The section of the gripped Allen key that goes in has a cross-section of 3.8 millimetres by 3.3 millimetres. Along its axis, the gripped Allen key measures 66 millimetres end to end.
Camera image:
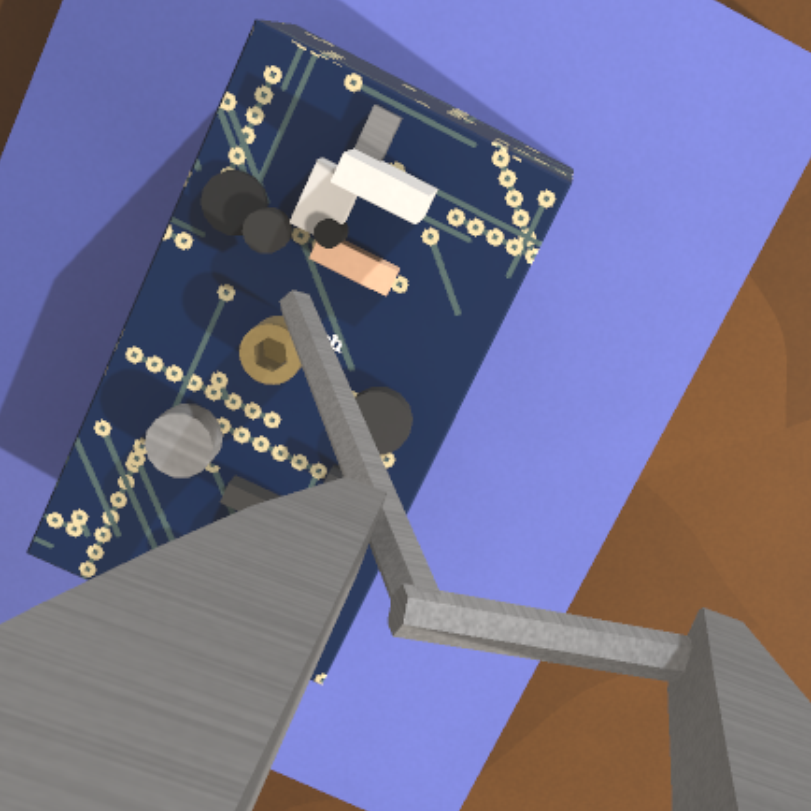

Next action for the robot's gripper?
Swing the gripped Allen key's back end 18° left and 11° up in the image, pivoting on its leading end. Roll it 6° clockwise, as seen from its back end. Shift the gripped Allen key 3.6 mm left and 5.9 mm down in the image. Then slide it straight in.
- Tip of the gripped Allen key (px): (295, 305)
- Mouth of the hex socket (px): (270, 354)
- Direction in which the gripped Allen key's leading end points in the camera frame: [-0.34, -0.43, 0.84]
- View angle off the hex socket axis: 17°
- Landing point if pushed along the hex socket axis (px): (299, 302)
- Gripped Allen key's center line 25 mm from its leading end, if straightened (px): (241, 350)
